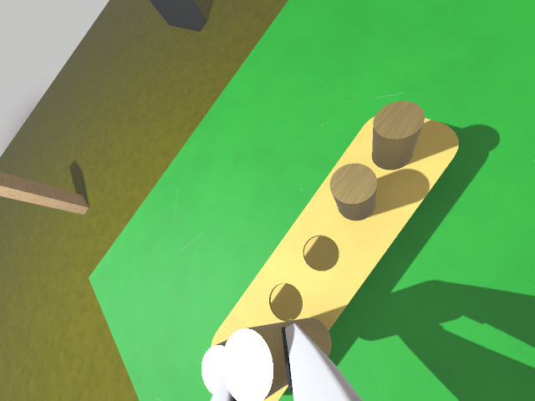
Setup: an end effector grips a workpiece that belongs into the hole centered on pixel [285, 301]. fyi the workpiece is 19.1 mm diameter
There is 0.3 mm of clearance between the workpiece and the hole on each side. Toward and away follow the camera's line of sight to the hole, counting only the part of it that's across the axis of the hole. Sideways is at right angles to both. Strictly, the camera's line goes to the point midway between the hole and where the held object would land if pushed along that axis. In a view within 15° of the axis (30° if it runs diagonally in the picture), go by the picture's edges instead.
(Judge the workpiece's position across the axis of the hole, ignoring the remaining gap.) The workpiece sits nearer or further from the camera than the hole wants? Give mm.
Nearer, 4.8 mm.
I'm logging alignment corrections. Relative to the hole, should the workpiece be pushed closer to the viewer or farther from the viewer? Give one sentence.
It should be pushed farther from the viewer.
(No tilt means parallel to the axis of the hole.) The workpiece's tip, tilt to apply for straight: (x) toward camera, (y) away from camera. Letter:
y
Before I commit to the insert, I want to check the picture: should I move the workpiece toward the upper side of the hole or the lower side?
Move it toward the upper side in the picture.
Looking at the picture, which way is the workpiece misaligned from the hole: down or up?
Down
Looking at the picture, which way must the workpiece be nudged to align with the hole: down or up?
Up
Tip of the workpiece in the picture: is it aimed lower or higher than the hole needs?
lower
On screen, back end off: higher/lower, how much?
Higher, 8°
